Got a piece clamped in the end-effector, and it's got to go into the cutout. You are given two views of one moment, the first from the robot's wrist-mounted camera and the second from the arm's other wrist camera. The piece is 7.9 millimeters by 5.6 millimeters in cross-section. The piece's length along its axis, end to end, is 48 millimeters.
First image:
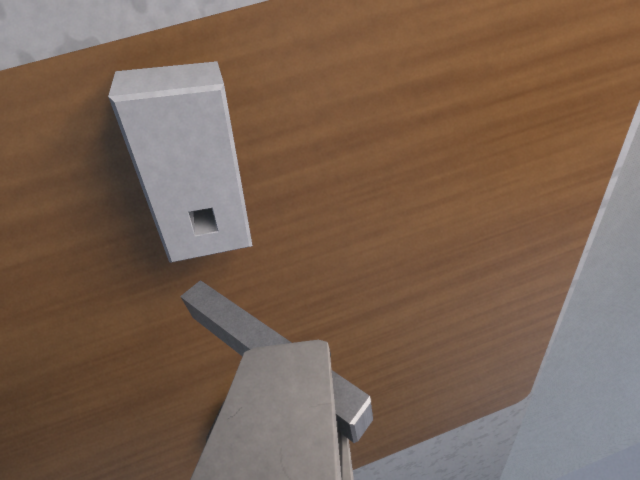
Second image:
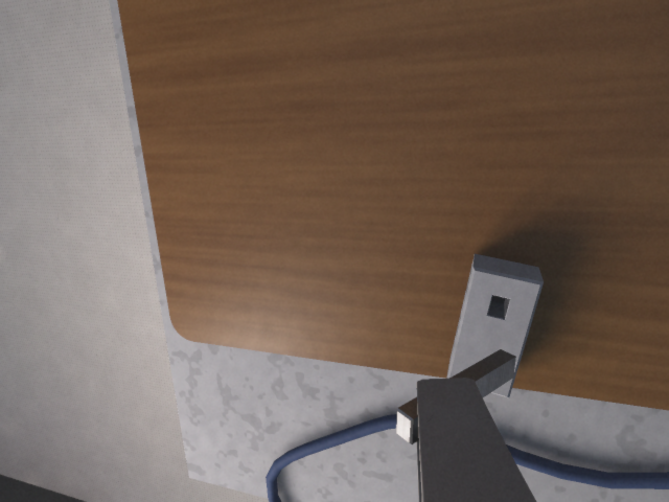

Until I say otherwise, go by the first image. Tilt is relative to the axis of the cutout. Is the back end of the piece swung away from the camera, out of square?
No

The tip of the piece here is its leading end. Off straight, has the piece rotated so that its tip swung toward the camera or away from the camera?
Away from the camera

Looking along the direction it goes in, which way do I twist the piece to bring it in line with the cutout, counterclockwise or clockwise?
Twist it 7° clockwise.

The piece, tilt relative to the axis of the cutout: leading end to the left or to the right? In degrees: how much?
left, 32°

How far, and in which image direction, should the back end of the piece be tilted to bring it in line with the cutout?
32° to the left

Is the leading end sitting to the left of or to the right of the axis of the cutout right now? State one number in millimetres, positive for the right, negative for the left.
-3.8

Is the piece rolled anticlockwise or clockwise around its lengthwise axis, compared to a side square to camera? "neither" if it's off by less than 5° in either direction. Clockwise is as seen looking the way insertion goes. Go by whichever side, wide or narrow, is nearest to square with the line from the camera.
clockwise

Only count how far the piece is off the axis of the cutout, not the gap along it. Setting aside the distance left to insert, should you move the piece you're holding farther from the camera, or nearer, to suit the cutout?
Farther

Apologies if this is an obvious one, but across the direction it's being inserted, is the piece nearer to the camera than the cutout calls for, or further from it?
nearer
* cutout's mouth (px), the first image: (203, 222)
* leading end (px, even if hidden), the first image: (195, 298)
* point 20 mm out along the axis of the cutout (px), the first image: (208, 267)
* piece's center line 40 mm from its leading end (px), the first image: (327, 395)
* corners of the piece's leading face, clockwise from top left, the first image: (181, 295), (197, 282), (207, 301), (192, 313)
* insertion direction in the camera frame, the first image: [-0.30, -0.62, 0.73]
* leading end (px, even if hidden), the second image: (507, 362)
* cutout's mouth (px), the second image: (498, 307)
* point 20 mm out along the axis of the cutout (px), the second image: (499, 330)
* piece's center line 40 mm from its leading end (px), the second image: (424, 414)
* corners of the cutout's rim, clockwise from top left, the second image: (492, 295), (510, 299), (504, 319), (487, 315)
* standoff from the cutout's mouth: 33.8 mm
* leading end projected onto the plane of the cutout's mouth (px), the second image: (504, 318)
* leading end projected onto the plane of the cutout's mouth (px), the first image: (189, 213)

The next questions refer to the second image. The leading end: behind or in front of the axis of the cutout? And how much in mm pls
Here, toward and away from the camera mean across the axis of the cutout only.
behind, 4.7 mm
